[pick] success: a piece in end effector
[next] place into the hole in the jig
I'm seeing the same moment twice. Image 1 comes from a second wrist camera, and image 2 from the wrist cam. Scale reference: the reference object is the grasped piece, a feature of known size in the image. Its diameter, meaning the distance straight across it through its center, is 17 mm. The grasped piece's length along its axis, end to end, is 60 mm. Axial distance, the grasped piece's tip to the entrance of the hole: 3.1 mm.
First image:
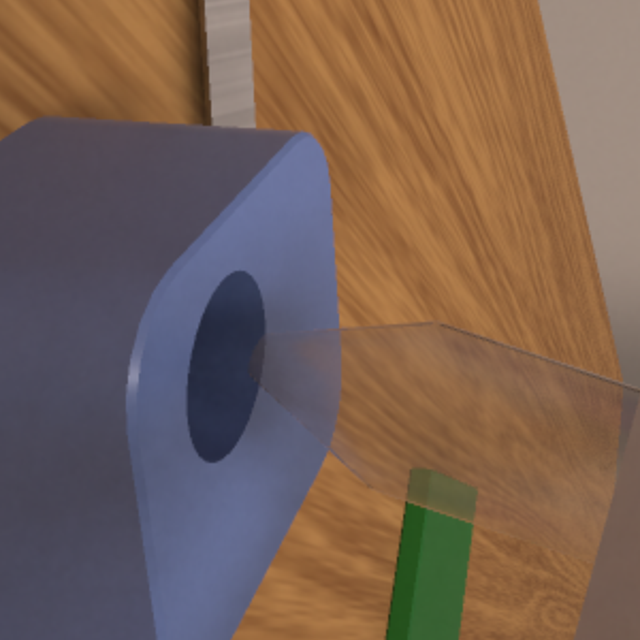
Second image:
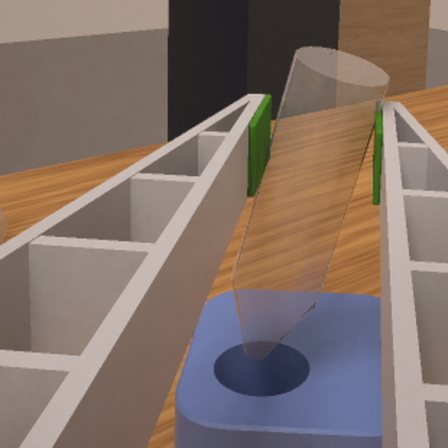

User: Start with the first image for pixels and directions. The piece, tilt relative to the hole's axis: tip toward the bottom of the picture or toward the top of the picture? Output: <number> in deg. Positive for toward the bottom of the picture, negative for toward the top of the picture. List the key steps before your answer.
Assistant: Tip at x=259, y=354
30 mm back along its center line: x=547, y=450
If it were straight, that would be at x=563, y=371
The difference has a component of 80.9 px toward the bottom of the picture
At about 10.44 px/mm, that's 80.9 / 10.44 = 7.7 mm
Its tail end leans asin(7.7 / 30) = 15° that way, so its tip points toward the top of the picture
Final answer: -15
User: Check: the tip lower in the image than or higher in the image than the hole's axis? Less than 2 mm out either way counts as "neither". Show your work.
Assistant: Tip at x=259, y=354, hole at x=229, y=365
Gap along the axis ≈ 3.1 mm
Pushed straight in, it lands at x=227, y=352
Its miss has a component of 12.4 px toward the top of the picture
Scale that way ≈ 10.46 px/mm
Offset = 12.4 / 10.46 = 1.2 mm
Final answer: neither
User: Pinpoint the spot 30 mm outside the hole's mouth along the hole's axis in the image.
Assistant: x=532, y=381
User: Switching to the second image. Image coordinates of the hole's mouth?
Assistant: x=261, y=367
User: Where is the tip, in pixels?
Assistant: x=254, y=352
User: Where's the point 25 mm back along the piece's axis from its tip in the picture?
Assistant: x=288, y=241
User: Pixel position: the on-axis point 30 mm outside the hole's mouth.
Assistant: x=265, y=220
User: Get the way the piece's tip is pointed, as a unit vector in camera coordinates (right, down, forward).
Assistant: [-0.27, 0.93, 0.27]
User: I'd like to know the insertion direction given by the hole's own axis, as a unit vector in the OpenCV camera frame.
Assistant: [-0.03, 0.99, 0.16]
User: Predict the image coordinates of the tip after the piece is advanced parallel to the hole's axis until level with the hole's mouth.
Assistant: x=254, y=367
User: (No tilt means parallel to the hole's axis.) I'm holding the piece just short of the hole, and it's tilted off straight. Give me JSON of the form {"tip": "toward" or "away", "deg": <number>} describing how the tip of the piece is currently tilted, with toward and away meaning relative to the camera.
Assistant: {"tip": "away", "deg": 7}
